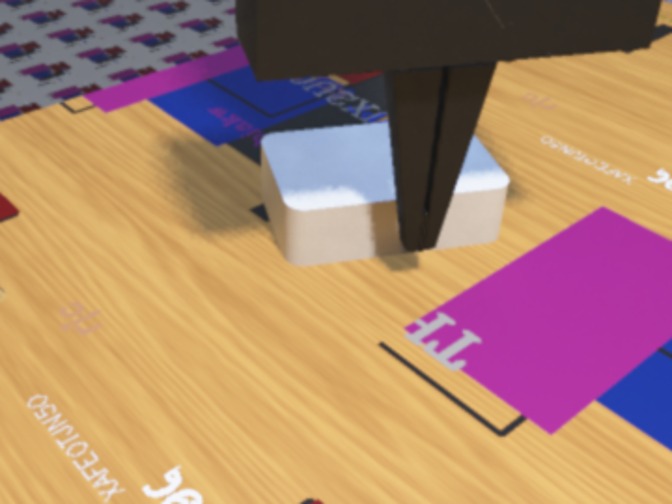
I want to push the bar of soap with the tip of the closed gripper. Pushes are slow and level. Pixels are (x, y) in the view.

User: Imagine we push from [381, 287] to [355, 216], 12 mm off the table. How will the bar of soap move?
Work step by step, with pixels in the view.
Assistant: In the view, it goes mostly up.
The center of mass is at [378, 186].
The push's line passes left of the center of mass.
Pushing up, left of the center of mass, turns it clockwise.
Answer: It slides, and turns clockwise by about 5° (seen from above).
